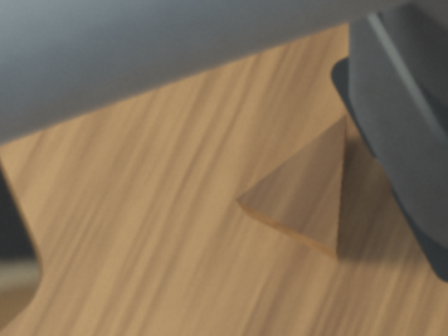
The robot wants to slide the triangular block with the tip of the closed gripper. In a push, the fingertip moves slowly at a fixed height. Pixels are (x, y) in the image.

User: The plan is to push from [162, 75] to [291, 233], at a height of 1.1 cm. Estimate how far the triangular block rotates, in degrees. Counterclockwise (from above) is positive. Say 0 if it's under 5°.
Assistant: 65
